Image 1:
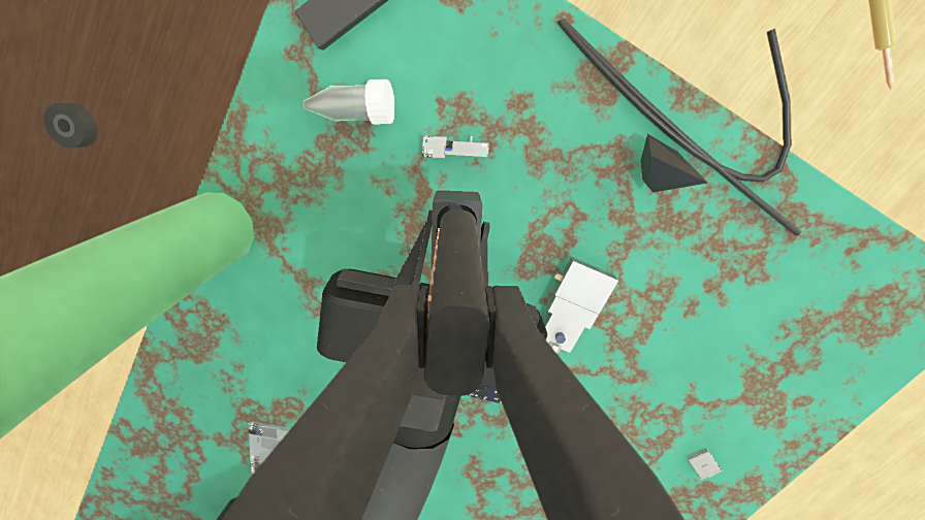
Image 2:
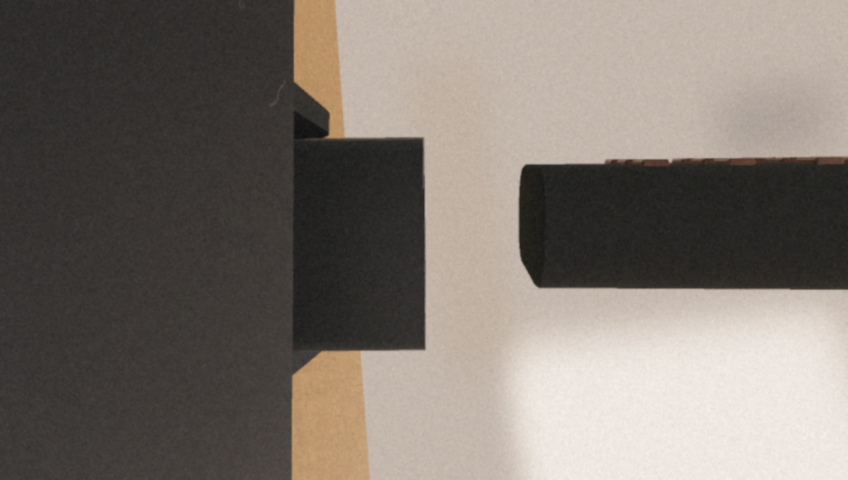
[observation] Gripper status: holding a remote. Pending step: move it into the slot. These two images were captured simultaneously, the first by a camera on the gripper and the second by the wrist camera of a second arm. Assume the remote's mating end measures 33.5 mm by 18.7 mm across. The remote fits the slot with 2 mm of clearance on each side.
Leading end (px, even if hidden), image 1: (456, 240)
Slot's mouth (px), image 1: (456, 237)
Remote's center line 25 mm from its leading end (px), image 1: (456, 257)
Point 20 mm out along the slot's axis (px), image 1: (456, 247)
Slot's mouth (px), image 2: (424, 223)
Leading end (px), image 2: (527, 220)
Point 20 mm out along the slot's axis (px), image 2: (546, 222)
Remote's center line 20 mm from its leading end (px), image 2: (648, 220)
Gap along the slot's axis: 17 mm
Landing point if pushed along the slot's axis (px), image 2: (424, 221)
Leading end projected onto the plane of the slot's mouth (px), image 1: (456, 232)

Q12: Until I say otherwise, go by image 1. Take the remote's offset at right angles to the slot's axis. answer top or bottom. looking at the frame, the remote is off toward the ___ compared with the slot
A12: top

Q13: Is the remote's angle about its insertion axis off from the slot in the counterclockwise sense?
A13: No.

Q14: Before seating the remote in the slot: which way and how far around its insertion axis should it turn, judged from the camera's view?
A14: counterclockwise 3°

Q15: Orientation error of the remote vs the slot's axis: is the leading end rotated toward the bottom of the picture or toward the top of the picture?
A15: Up

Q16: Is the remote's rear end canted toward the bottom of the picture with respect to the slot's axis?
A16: Yes

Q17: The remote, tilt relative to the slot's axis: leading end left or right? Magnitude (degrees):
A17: 0°

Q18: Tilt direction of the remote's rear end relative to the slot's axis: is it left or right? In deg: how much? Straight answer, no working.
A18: 0°

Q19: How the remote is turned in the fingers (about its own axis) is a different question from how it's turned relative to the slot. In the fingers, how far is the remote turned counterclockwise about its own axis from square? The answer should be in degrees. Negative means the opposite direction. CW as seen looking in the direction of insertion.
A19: -5

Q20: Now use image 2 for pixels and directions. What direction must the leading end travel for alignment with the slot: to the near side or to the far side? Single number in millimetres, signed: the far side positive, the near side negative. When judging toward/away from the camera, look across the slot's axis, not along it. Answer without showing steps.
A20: -3

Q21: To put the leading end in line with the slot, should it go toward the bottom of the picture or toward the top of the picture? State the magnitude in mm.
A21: 0 mm

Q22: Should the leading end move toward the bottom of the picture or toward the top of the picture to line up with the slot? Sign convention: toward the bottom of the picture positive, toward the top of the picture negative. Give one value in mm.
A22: 0
